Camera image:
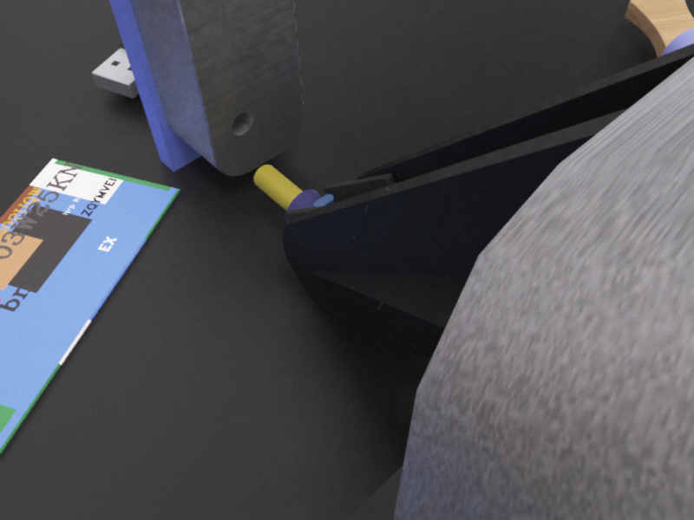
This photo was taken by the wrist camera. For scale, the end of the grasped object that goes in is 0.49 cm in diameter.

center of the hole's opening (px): [242, 123]
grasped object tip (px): [263, 174]
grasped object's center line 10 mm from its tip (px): [294, 201]
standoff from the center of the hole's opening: 10.5 mm
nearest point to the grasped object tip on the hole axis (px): [274, 148]
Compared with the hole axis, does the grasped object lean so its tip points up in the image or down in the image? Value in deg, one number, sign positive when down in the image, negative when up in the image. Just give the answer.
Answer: -0.5
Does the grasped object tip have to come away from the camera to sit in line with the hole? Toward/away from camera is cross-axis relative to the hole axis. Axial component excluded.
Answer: no
